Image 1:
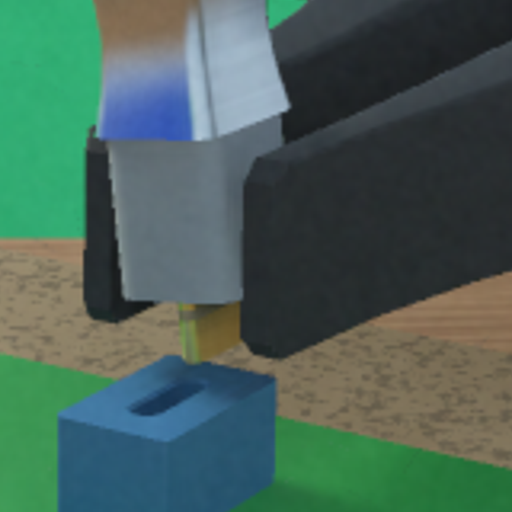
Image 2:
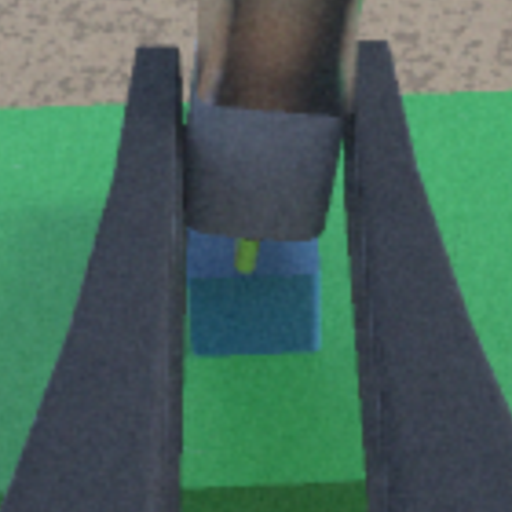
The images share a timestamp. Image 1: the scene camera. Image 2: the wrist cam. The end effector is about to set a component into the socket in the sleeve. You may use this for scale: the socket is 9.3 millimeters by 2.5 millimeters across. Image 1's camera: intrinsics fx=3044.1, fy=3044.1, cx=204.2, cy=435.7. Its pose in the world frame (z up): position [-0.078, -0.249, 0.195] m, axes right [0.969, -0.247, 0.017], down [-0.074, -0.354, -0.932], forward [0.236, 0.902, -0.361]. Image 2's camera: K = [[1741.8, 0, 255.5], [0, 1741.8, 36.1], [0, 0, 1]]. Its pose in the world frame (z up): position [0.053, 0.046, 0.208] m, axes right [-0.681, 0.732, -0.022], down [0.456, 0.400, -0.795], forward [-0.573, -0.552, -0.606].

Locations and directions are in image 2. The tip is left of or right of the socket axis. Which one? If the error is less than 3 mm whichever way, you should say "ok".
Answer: ok
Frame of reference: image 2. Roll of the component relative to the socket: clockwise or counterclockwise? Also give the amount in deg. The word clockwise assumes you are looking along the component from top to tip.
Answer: clockwise, 1°
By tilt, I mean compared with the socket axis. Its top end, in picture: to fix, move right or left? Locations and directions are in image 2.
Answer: left
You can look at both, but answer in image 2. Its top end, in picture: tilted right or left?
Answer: right
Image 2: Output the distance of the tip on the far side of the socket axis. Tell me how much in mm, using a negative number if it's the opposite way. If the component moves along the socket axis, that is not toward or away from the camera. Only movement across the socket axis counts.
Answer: -6
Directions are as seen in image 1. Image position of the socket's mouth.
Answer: [169, 396]
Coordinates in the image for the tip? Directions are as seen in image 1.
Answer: [216, 350]
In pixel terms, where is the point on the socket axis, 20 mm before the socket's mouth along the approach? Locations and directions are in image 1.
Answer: [172, 154]
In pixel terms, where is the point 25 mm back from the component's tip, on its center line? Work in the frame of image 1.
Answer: [186, 45]
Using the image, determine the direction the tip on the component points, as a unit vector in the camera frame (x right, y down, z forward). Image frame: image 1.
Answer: [0.10, 0.96, 0.28]
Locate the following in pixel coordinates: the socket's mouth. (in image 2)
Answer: [250, 201]
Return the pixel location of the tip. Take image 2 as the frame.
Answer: [244, 236]
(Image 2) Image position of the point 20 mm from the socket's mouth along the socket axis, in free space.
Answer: [244, 6]
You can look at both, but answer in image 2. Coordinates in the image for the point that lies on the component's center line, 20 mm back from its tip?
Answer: [277, 38]
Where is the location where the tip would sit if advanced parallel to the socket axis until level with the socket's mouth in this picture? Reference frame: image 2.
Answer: [245, 255]
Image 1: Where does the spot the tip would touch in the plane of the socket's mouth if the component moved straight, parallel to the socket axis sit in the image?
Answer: [215, 375]
